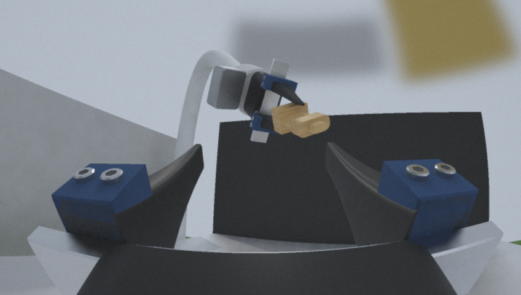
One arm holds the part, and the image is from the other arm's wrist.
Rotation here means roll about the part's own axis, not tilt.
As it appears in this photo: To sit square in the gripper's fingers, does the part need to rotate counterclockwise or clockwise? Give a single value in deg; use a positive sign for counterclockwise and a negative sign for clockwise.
-25
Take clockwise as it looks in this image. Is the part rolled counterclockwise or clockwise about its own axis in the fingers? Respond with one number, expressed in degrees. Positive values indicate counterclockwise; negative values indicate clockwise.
25
